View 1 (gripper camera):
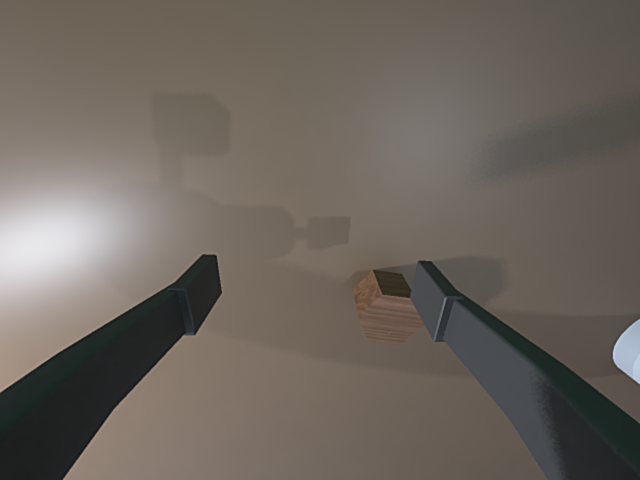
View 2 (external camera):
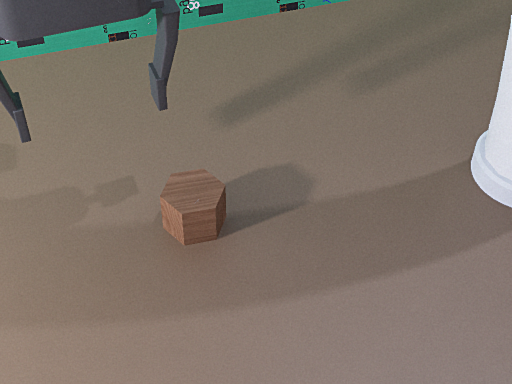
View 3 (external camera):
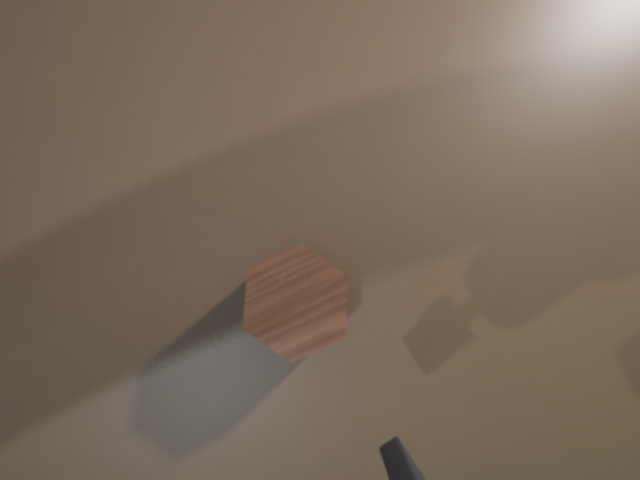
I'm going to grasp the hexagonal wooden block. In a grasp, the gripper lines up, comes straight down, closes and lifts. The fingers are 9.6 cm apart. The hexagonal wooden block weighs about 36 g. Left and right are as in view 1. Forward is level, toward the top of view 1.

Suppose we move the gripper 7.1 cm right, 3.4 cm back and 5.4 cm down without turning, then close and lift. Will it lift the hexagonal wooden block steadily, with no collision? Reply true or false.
false
